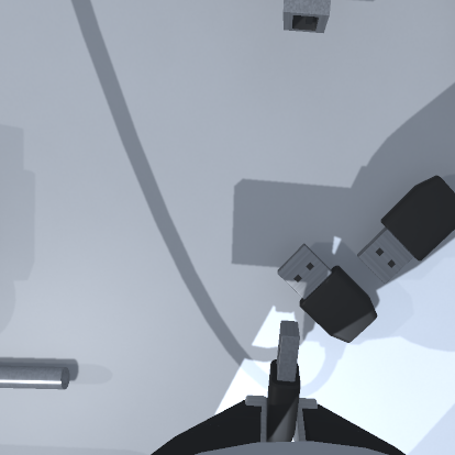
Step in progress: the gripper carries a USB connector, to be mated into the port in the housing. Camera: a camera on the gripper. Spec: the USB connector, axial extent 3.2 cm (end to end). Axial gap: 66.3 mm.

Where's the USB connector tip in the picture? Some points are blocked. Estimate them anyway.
(290, 328)
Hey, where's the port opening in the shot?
(304, 23)
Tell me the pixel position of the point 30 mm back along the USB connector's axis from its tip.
(278, 431)
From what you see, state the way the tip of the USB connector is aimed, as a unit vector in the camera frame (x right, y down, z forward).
[0.10, -0.92, -0.37]
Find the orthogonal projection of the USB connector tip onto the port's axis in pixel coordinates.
(283, 327)
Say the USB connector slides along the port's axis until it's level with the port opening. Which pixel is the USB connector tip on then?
(313, 23)
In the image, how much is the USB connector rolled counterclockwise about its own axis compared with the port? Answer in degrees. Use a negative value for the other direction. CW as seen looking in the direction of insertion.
-1
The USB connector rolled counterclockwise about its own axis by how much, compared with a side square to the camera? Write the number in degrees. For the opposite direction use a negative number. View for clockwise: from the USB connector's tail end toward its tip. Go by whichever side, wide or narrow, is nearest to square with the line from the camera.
-4
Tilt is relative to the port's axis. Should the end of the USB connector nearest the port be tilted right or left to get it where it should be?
left
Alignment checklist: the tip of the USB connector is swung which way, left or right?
right
